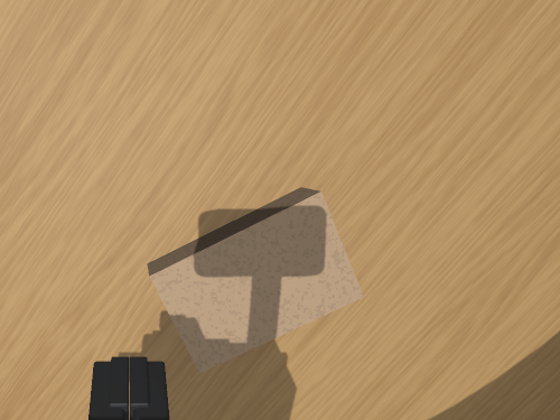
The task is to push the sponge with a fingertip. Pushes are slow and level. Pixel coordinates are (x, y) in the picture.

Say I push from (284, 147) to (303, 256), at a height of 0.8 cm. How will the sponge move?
It slides, and turns clockwise by about 35° (seen from above).
